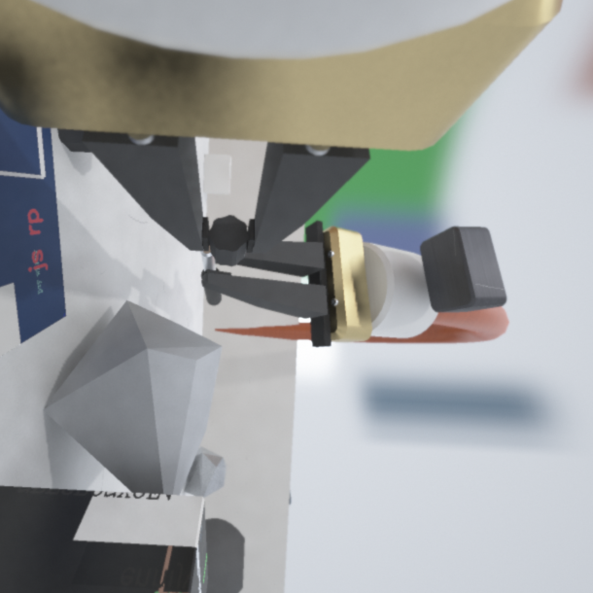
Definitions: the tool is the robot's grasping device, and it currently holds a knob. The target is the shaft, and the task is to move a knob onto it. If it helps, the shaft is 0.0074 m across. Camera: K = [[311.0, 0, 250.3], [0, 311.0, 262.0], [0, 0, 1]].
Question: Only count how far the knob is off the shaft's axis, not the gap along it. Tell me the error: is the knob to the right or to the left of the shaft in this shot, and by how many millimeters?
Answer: To the right, 10.7 millimeters
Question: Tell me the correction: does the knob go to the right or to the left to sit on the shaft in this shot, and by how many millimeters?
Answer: To the left, 10.7 millimeters
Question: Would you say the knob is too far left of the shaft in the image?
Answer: No
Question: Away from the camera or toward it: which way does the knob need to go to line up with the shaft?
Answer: away
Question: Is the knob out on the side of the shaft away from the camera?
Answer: No
